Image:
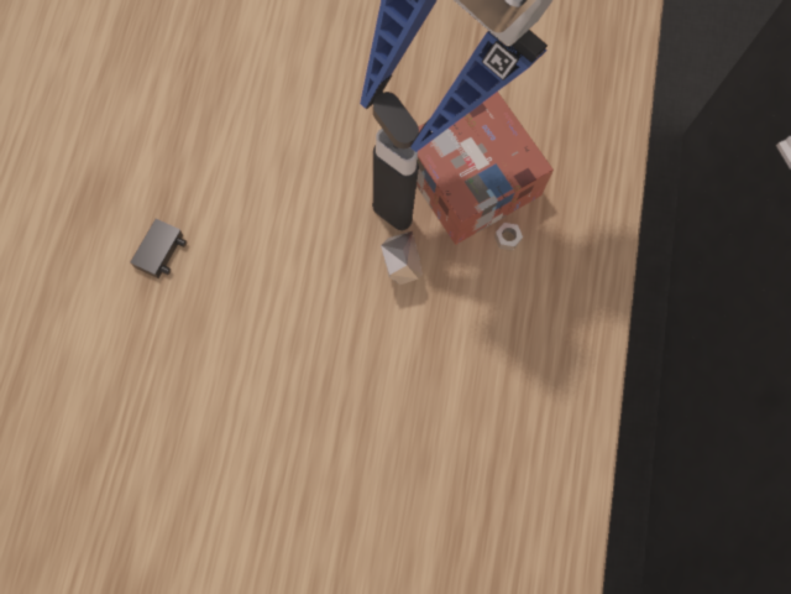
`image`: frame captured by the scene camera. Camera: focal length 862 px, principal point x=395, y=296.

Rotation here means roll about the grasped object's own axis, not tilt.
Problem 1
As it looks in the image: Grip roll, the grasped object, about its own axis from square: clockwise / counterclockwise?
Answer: Clockwise
